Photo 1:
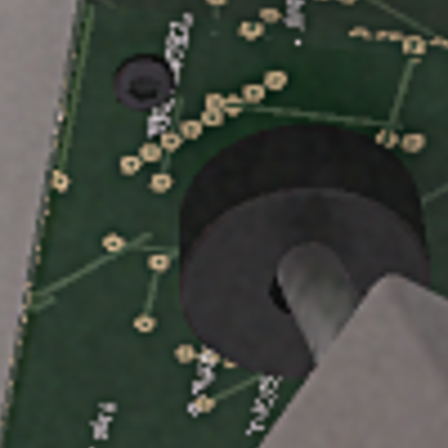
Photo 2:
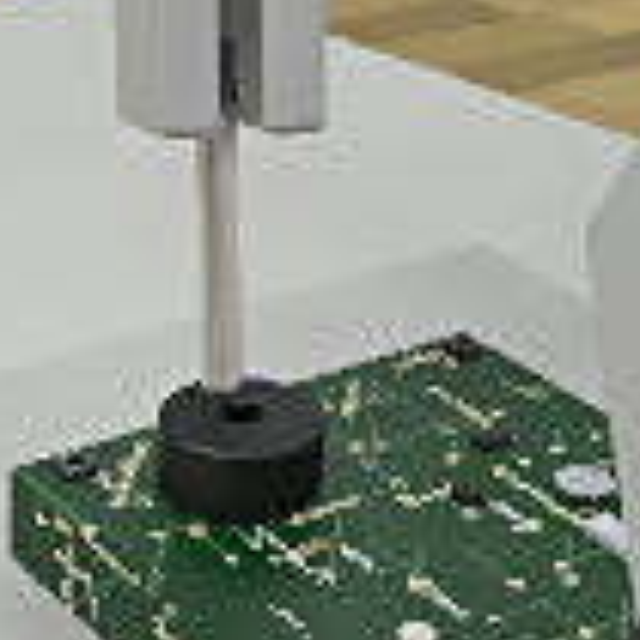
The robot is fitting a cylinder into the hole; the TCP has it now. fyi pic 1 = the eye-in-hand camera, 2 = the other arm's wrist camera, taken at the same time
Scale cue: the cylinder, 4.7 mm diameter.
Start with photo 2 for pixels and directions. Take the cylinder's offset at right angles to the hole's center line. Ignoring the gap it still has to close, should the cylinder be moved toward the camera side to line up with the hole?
Yes
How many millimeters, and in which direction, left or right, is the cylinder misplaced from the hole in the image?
2.6 mm, left
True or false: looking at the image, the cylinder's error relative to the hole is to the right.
False
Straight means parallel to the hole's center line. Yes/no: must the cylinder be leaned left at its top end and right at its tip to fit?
no
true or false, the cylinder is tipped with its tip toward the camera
true
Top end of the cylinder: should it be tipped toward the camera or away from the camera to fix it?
toward
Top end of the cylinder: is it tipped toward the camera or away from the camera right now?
away
